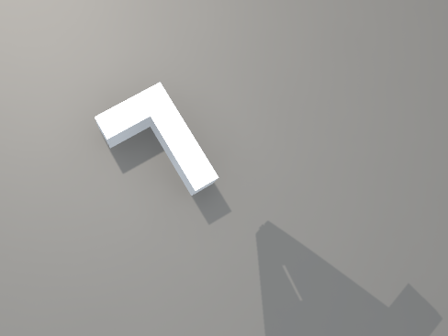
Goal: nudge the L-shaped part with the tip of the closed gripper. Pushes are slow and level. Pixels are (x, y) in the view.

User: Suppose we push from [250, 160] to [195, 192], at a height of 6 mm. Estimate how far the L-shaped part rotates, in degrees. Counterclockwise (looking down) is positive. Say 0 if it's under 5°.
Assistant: -26
